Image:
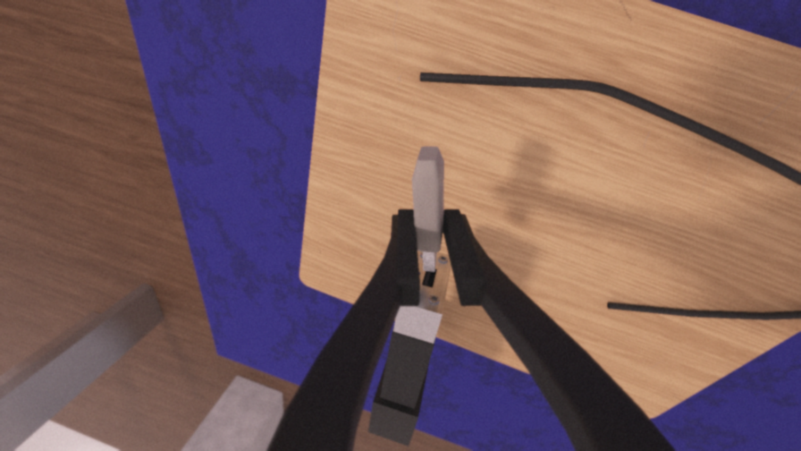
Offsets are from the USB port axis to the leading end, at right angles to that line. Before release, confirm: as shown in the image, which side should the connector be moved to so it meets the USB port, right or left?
Right
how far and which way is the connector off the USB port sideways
1 mm left
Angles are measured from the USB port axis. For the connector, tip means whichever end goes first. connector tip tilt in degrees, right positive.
10
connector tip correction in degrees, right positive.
-10
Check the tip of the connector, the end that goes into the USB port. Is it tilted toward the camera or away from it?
Away from it
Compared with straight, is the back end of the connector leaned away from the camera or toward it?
Toward the camera
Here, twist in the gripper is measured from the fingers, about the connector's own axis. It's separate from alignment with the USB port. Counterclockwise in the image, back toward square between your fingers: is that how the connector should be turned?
Yes
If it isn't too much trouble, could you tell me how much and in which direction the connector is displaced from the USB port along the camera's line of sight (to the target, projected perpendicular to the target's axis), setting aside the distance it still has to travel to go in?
2 mm toward the camera
